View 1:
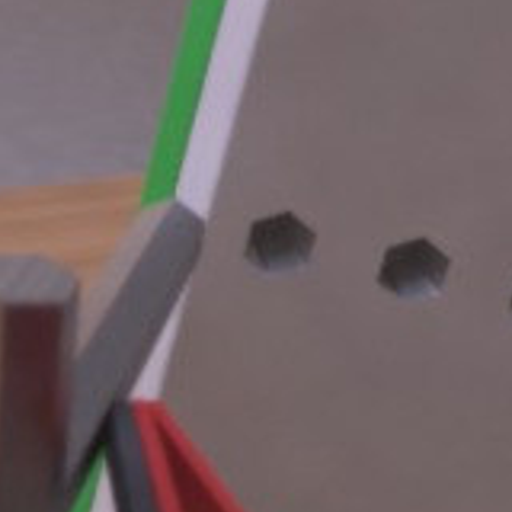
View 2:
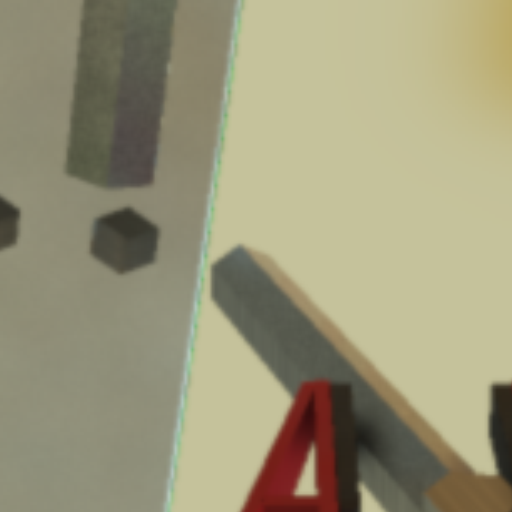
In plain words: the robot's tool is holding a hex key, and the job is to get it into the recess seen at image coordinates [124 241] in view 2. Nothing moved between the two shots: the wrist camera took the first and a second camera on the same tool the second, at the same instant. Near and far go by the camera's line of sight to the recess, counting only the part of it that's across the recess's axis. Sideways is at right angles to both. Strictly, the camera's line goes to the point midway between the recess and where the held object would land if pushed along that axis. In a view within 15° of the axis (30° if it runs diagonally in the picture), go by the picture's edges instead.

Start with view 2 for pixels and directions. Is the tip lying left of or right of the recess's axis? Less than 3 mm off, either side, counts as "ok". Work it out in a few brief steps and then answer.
Tip at (238, 275), recess at (124, 241)
Gap along the axis ≈ 3.9 mm
Pushed straight in, it lands at (239, 262)
Its miss has a component of 116.8 px right
Scale that way ≈ 7.7 px/mm
Offset = 116.8 / 7.7 = 15.2 mm
=> right

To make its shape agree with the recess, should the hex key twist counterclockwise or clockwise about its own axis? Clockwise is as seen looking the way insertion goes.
clockwise

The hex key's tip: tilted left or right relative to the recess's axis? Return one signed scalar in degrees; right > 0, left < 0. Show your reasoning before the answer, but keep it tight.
Tip at (238, 275)
50 mm back along its center line: (410, 469)
If it were straight, that would be at (227, 497)
The difference has a component of 180.1 px right
At about 9.98 px/mm, that's 180.1 / 9.98 = 18.0 mm
Its tail end leans asin(18.0 / 50) = 21° that way, so its tip points left
=> -21

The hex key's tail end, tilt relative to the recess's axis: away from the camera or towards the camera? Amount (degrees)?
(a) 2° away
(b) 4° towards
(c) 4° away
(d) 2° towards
b
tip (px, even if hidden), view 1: (172, 229)
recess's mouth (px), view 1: (279, 245)
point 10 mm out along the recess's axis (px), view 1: (299, 279)
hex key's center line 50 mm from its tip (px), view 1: (54, 434)
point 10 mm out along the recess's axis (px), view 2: (117, 274)
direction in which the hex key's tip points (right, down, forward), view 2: [-0.37, -0.31, 0.88]
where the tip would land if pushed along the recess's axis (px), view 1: (168, 217)

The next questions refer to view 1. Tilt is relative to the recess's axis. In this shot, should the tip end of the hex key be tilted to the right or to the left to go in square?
It should be tilted to the left.
